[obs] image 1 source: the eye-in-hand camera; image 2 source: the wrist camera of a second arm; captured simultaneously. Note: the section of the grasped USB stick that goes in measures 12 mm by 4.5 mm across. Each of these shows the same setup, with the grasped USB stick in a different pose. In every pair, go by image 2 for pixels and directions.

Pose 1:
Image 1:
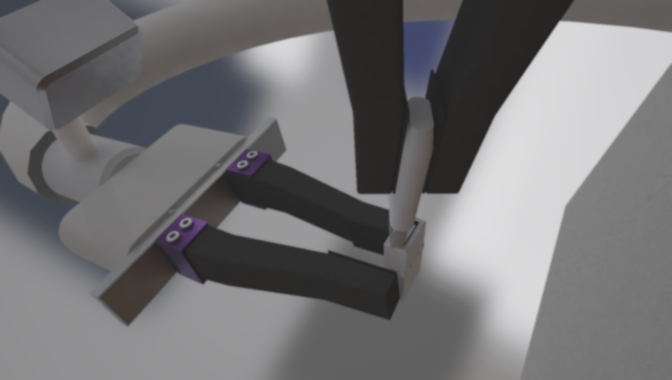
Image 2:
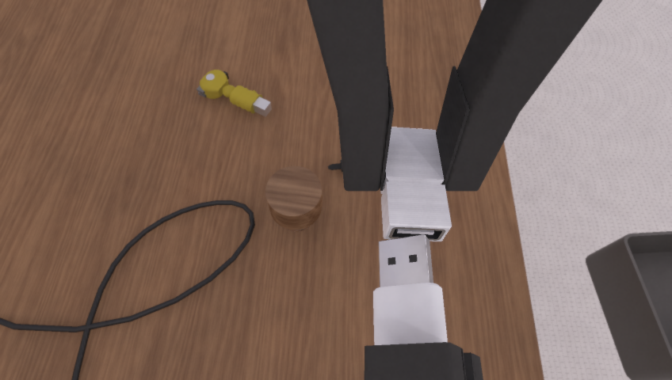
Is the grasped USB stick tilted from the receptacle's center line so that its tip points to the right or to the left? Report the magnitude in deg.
2° right

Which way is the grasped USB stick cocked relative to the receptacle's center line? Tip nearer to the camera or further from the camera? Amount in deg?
5° nearer

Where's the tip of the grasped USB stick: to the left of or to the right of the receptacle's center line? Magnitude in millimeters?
3 mm left

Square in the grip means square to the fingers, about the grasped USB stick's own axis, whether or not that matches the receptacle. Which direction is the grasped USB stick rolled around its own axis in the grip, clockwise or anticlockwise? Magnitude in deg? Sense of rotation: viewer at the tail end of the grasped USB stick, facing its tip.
3° clockwise
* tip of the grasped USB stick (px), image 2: (403, 240)
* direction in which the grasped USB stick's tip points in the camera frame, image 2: [0.02, -0.89, 0.46]
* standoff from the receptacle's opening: 3 mm

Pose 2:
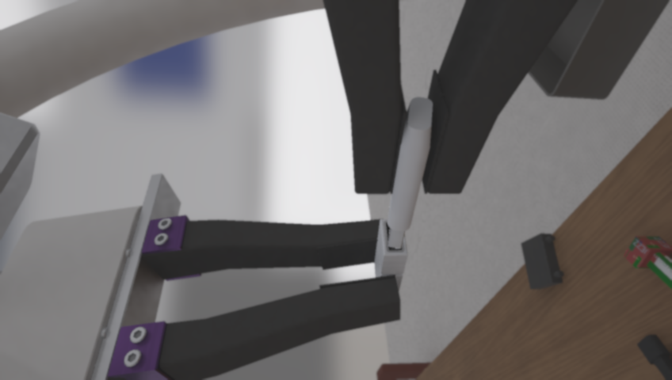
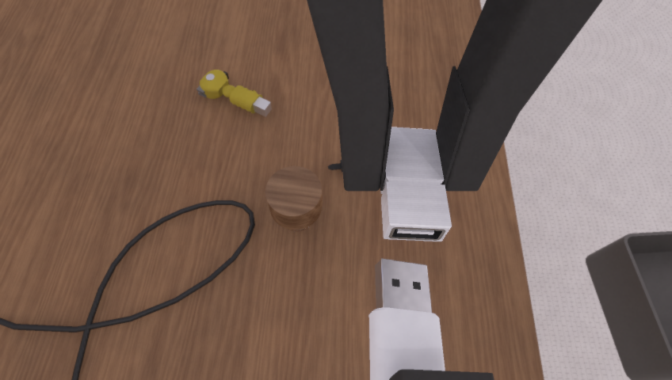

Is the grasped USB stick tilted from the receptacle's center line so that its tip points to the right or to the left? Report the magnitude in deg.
1° right

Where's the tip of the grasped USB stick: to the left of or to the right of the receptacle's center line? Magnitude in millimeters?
5 mm left

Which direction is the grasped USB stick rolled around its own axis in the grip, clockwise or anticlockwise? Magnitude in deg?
12° clockwise
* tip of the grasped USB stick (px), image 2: (400, 264)
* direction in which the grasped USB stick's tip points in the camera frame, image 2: [0.03, -0.84, 0.55]
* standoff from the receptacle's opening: 9 mm

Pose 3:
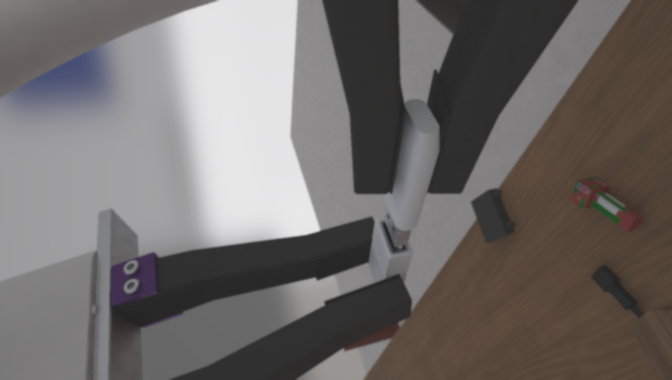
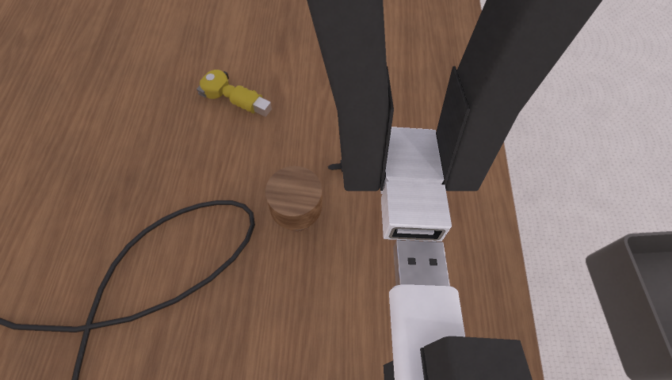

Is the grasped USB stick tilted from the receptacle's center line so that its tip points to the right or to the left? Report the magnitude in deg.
0°

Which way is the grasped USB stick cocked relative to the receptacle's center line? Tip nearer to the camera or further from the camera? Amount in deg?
0°

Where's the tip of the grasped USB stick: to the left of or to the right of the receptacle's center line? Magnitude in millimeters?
0 mm

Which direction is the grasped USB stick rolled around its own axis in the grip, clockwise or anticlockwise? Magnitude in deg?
13° anticlockwise
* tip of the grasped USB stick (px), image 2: (417, 244)
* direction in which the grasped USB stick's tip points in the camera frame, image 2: [0.01, -0.83, 0.55]
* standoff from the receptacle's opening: 3 mm
